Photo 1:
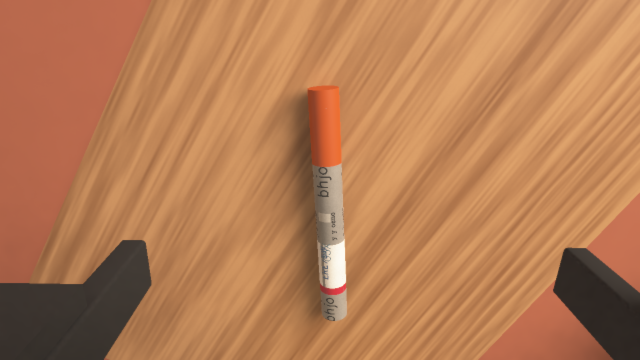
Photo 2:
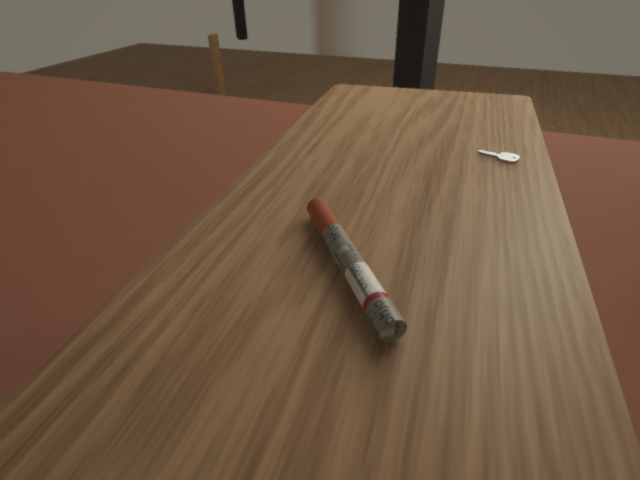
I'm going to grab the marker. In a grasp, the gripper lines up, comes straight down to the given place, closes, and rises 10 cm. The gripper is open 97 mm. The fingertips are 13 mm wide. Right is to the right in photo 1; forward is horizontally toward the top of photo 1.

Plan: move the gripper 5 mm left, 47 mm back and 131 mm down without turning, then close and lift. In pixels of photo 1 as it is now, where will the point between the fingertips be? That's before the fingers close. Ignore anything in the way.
(324, 210)

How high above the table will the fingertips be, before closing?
6 mm

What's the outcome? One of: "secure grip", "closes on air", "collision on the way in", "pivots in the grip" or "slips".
secure grip

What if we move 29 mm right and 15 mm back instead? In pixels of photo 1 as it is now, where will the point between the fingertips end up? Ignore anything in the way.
(469, 318)

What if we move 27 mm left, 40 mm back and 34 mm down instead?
(266, 310)
